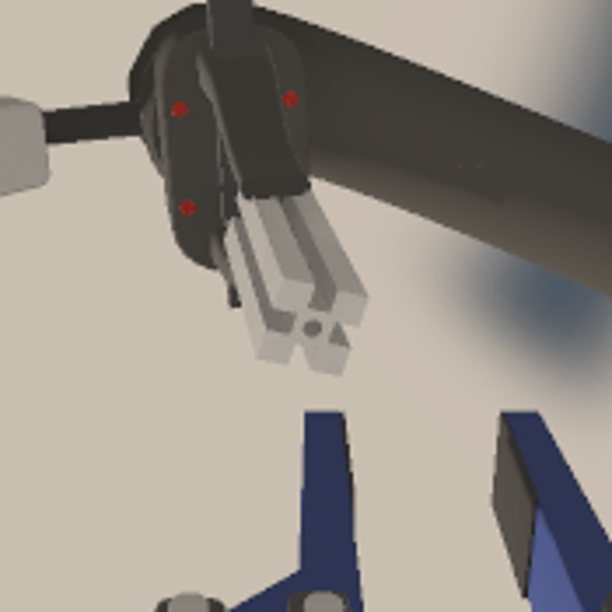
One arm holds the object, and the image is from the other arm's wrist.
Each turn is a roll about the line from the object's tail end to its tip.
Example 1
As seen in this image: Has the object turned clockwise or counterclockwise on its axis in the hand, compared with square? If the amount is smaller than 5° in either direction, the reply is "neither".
clockwise
